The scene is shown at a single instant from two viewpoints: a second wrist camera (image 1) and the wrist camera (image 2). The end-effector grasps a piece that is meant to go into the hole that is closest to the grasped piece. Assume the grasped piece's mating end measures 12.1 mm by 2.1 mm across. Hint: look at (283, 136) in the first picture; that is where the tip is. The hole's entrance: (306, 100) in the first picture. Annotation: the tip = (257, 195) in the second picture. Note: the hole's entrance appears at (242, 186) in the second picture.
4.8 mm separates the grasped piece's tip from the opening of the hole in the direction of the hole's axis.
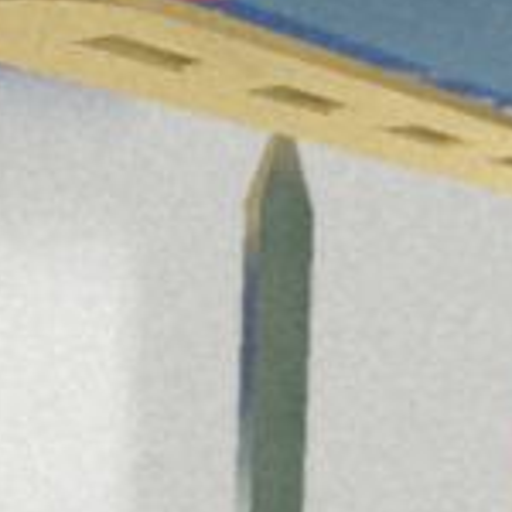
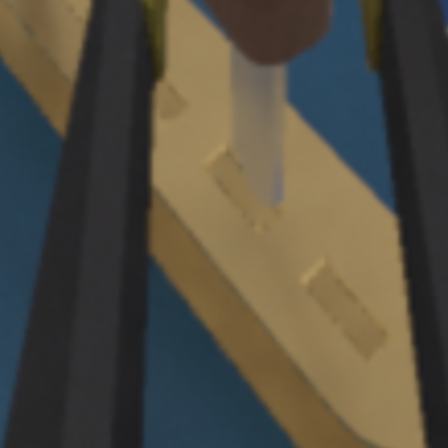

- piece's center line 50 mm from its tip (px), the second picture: (256, 33)
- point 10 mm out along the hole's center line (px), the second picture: (241, 159)
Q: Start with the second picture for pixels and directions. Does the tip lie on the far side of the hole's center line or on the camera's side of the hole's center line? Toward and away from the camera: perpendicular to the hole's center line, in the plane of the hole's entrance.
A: camera's side
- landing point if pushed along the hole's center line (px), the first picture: (284, 93)
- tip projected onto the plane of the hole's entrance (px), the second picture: (258, 207)
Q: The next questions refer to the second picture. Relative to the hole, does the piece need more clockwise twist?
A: No.
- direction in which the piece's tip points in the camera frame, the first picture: [0.03, -1.00, -0.07]
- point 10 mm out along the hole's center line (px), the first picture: (303, 188)
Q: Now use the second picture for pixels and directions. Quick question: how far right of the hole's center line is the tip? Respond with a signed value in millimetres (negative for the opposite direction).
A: 2.7
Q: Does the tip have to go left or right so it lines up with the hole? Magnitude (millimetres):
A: left, 2.7 mm
